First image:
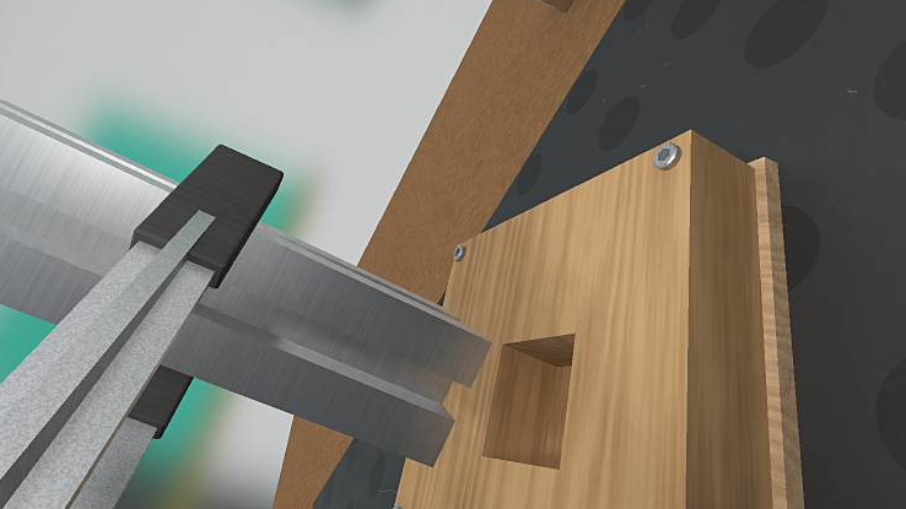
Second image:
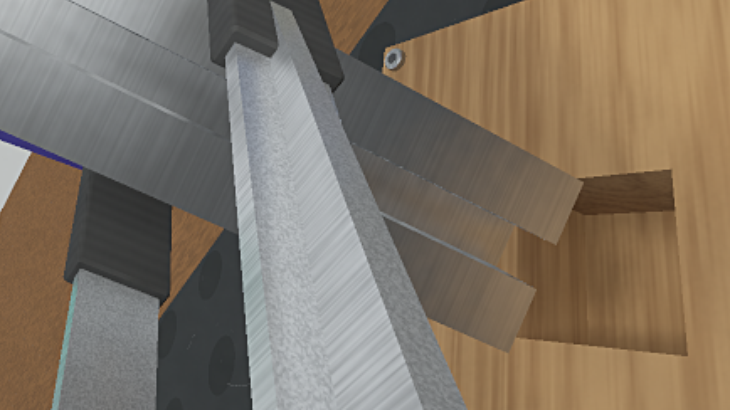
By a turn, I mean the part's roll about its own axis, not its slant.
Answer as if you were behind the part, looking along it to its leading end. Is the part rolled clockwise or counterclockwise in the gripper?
counterclockwise
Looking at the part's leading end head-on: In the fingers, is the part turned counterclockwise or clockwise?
clockwise
